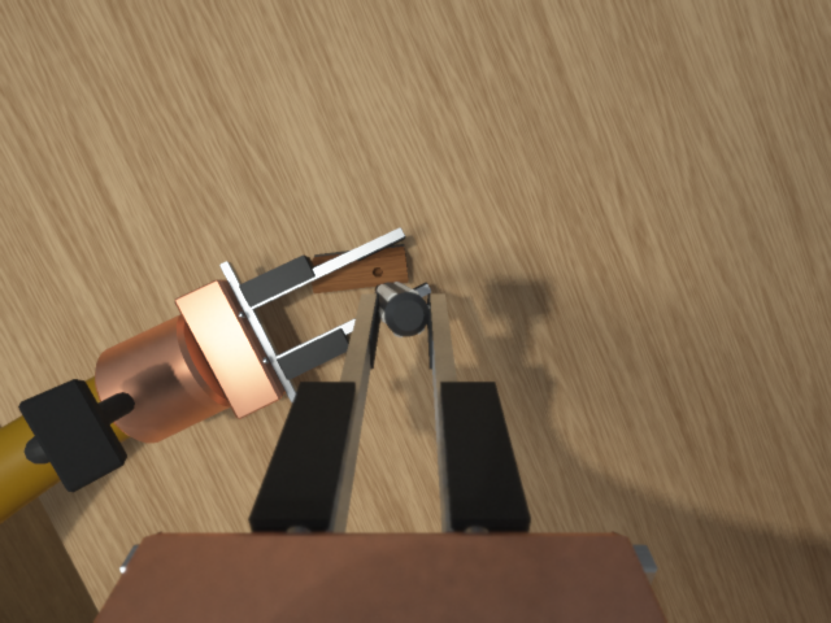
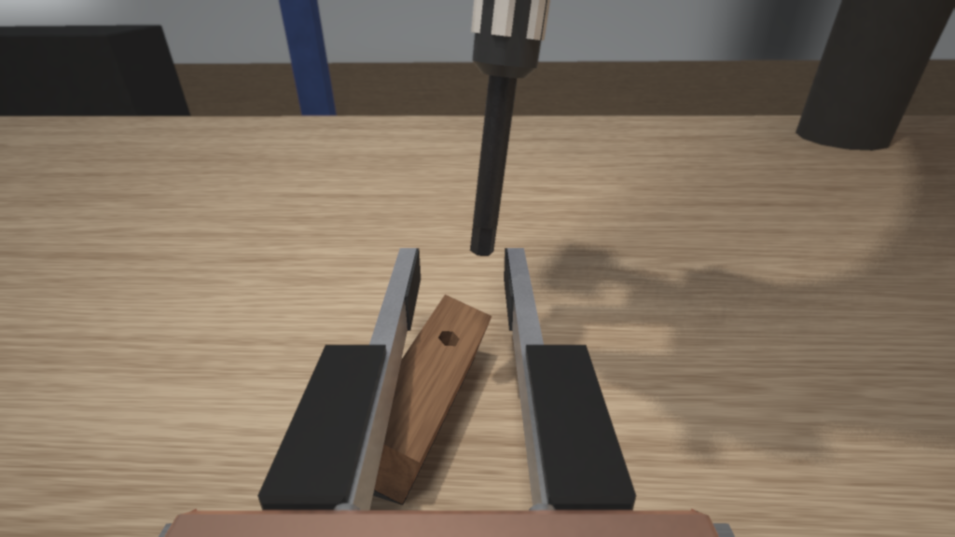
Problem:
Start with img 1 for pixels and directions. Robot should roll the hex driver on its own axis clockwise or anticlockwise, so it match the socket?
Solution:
anticlockwise
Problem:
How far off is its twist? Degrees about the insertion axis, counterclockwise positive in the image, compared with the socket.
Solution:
-6
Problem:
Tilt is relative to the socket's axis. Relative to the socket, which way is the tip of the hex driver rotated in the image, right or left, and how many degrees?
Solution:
Left, 6 degrees
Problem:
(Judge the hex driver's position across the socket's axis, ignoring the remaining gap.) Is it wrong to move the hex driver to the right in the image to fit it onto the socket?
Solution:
Yes
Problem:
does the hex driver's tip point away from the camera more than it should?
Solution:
yes
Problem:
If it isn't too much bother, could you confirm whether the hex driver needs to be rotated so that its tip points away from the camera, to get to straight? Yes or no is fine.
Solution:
No
